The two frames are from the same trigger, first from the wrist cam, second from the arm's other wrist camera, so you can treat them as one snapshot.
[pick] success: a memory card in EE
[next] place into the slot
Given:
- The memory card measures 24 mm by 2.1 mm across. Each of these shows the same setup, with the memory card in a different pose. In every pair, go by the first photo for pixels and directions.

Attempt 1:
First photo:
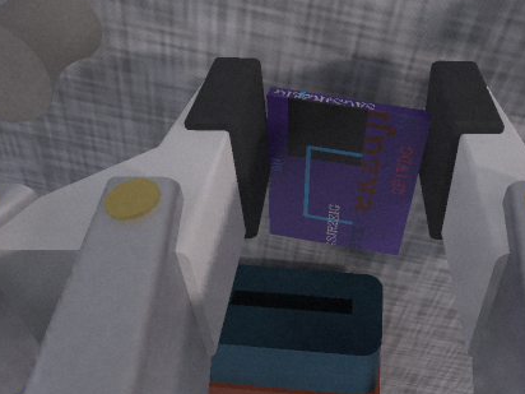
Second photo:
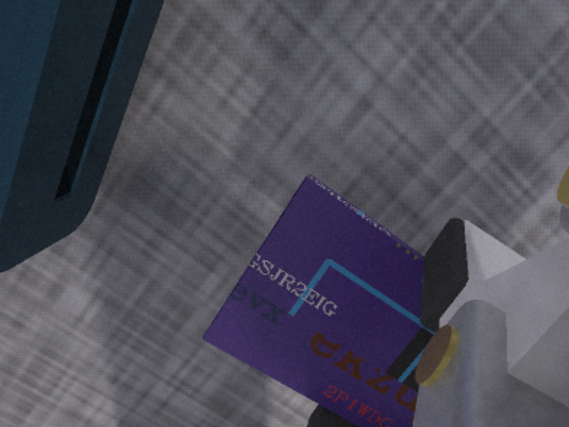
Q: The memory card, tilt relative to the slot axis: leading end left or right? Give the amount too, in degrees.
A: left, 4 deg
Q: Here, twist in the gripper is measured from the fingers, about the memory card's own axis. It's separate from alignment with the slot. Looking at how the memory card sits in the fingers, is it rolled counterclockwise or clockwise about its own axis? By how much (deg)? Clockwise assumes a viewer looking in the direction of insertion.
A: clockwise, 8 deg
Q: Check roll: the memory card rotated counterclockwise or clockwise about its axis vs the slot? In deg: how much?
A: clockwise, 3 deg
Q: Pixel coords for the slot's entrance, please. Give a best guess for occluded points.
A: [291, 300]
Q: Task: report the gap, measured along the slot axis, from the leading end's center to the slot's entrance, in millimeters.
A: 19.0 mm

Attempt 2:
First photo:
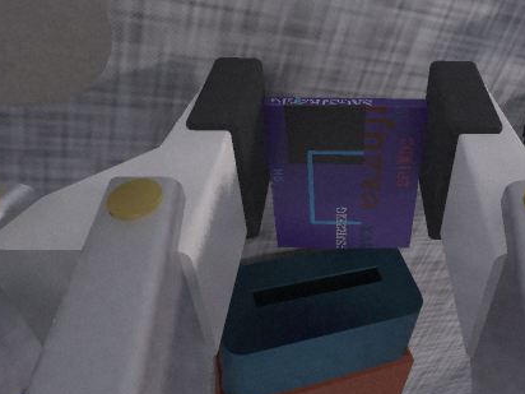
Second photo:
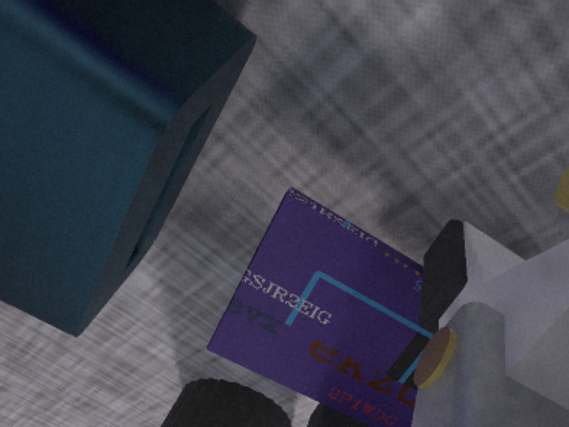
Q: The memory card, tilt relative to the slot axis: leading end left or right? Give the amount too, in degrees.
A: right, 7 deg
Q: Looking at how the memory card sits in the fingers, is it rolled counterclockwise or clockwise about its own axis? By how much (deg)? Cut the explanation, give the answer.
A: 0 deg
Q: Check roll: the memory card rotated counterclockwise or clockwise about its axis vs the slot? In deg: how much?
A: clockwise, 18 deg
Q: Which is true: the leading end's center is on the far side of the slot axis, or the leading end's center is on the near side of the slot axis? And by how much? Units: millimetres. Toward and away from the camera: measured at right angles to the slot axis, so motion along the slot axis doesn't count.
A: far side, 1.7 mm
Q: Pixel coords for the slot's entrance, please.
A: [320, 285]
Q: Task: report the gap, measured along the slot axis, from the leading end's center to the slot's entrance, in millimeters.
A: 10.7 mm

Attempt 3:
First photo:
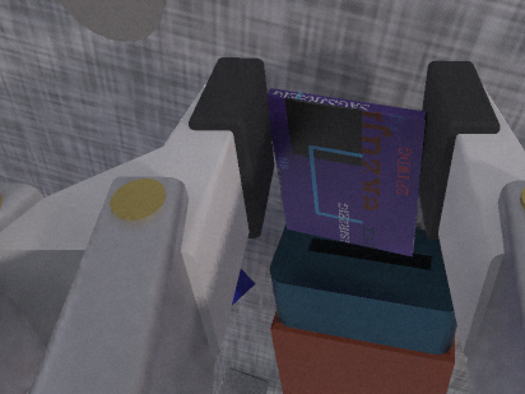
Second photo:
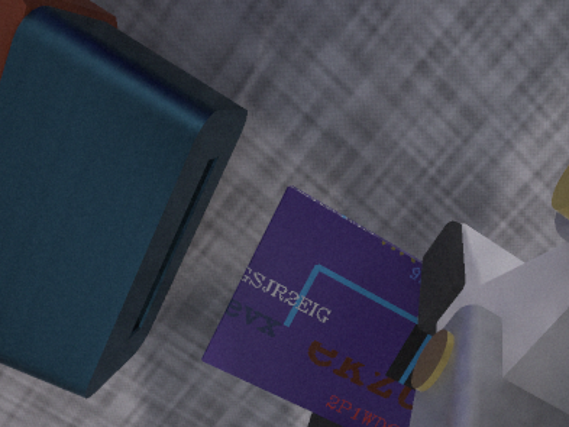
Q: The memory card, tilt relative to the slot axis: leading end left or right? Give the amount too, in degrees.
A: right, 1 deg
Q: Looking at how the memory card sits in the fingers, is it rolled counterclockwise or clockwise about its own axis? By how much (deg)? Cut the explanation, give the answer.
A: clockwise, 15 deg
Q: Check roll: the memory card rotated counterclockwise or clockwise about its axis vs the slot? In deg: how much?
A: clockwise, 5 deg
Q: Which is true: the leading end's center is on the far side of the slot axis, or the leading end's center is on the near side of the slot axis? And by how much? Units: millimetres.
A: near side, 3.6 mm
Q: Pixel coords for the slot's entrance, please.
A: [369, 252]
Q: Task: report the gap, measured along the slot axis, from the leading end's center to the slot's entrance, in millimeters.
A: 8.9 mm

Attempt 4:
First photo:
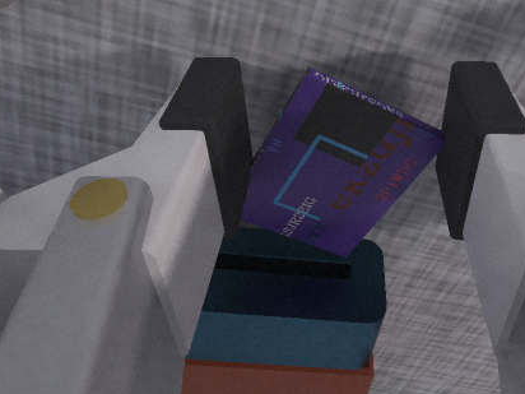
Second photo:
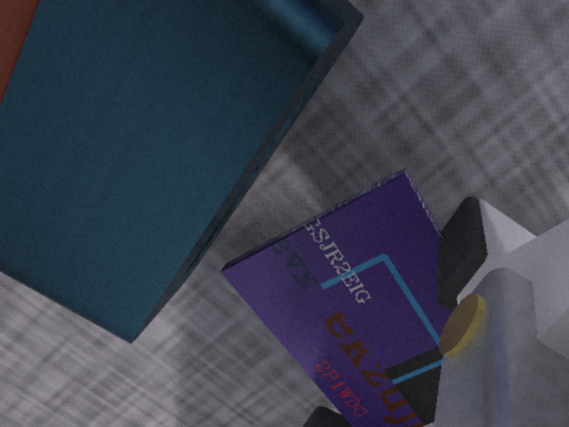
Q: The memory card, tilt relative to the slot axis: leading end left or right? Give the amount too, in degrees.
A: left, 21 deg
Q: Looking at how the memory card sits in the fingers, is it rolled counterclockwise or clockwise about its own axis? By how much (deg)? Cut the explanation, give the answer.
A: 0 deg
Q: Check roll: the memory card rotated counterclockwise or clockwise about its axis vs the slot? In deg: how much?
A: 0 deg
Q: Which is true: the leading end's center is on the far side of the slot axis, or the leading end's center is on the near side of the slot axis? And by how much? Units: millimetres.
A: far side, 1.9 mm
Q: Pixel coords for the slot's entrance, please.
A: [283, 265]
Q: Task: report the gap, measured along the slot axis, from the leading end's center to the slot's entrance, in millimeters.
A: 7.0 mm

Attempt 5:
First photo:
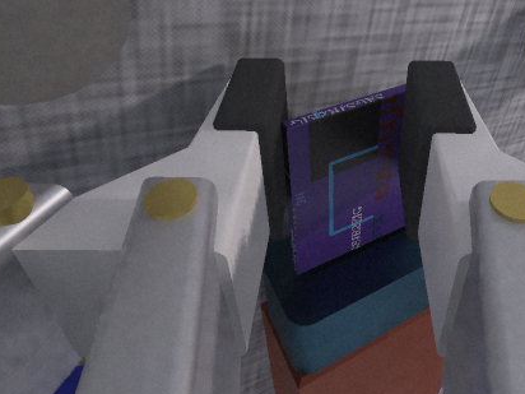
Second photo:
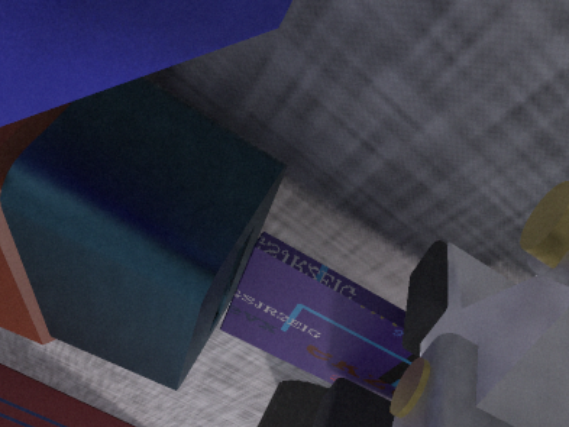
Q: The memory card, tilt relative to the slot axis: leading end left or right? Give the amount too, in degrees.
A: 0 deg
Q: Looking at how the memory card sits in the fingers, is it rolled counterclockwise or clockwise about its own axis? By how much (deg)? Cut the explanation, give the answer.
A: counterclockwise, 29 deg
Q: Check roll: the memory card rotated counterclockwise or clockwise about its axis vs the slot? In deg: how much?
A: 0 deg
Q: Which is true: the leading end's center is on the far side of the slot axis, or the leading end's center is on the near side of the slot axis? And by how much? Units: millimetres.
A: near side, 1.8 mm
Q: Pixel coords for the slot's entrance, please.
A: [365, 240]
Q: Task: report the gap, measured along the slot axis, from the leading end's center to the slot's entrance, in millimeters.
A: 1.0 mm

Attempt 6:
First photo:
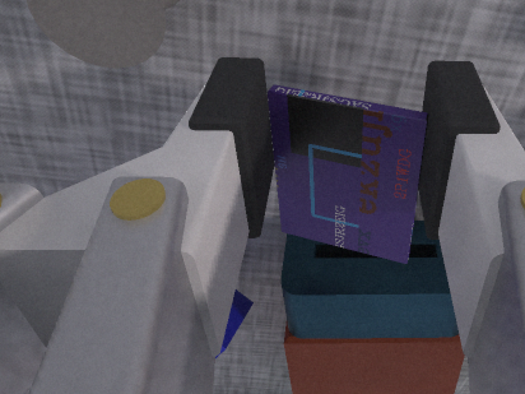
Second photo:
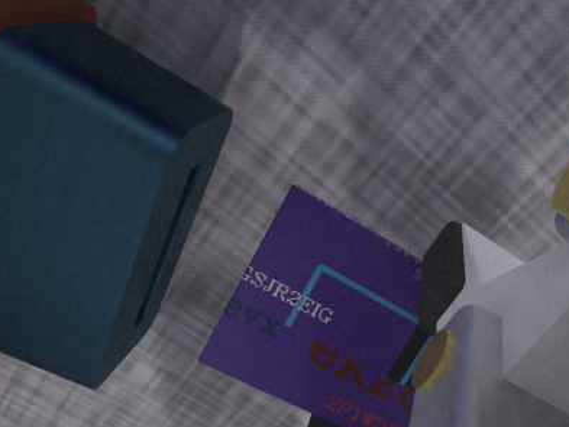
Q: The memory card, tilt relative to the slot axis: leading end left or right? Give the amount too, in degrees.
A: left, 1 deg
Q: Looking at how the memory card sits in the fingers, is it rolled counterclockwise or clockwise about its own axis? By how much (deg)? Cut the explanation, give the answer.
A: clockwise, 17 deg
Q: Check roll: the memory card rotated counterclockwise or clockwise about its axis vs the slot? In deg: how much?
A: clockwise, 17 deg
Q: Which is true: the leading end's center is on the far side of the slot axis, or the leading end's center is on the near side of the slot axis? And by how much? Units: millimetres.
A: near side, 6.2 mm
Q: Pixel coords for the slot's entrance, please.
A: [375, 250]
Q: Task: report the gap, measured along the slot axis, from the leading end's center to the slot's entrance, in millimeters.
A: 10.0 mm
